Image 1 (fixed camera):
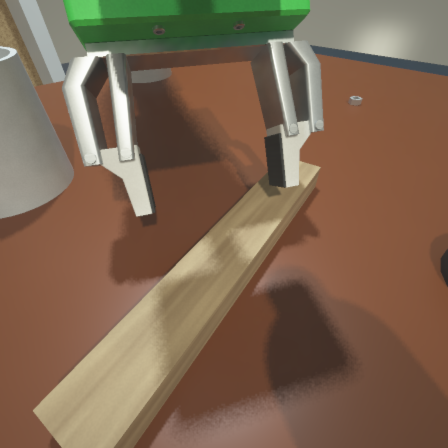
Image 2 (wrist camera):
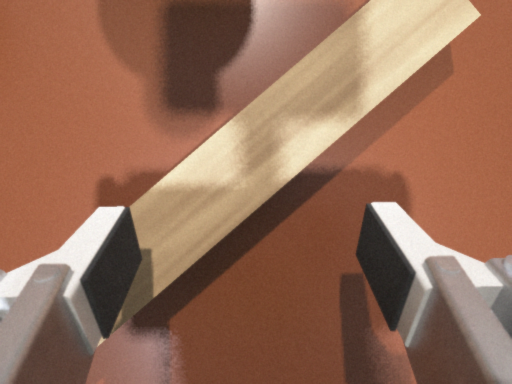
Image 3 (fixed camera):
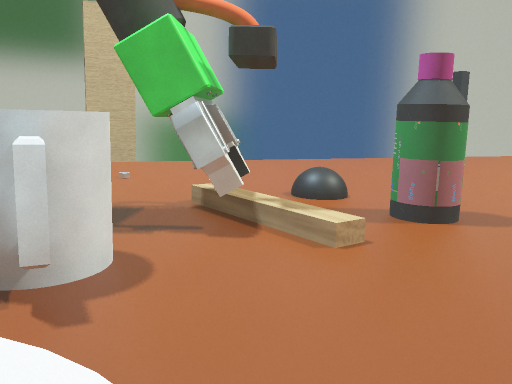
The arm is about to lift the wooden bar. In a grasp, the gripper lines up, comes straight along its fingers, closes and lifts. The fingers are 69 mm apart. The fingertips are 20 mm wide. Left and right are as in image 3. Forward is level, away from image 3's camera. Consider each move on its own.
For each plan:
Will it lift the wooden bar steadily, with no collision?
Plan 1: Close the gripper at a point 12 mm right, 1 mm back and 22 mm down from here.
No
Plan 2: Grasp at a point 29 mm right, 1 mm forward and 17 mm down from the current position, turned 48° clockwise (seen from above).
Yes
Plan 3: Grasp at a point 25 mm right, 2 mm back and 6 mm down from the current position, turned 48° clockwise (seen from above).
No
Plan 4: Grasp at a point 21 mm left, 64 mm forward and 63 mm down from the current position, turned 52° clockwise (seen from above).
No
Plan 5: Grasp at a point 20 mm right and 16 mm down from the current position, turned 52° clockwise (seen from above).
Yes
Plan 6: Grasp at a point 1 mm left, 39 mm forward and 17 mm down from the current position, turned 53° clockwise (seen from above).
Yes
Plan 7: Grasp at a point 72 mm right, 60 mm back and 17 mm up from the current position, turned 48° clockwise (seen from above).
No
